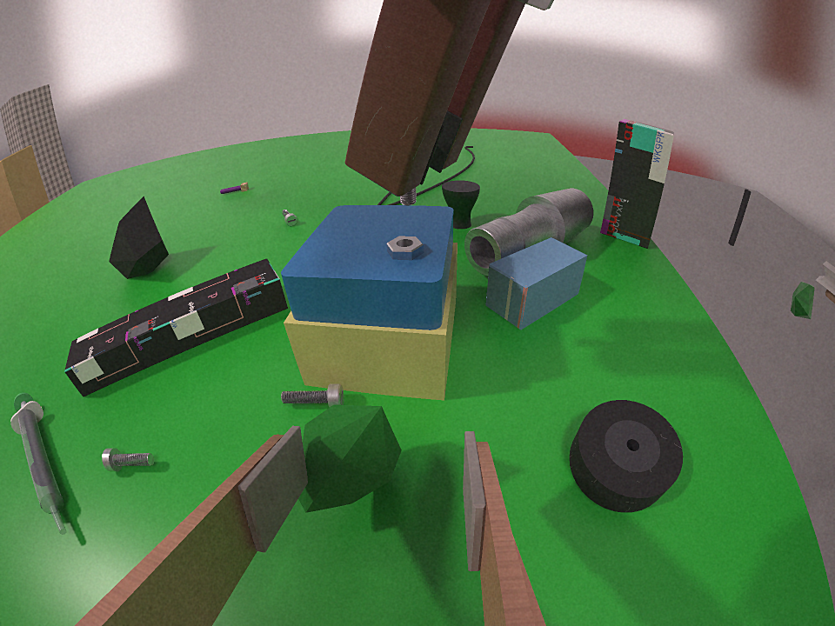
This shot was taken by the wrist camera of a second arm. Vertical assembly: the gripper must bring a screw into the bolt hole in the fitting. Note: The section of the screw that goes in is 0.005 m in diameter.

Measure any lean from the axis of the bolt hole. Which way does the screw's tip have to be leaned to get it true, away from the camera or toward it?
Toward

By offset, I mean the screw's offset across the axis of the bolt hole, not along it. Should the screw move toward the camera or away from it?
away

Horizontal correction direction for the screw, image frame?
left

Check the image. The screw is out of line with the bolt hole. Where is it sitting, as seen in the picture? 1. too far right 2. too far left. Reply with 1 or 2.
1

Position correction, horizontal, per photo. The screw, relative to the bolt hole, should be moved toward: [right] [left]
Left
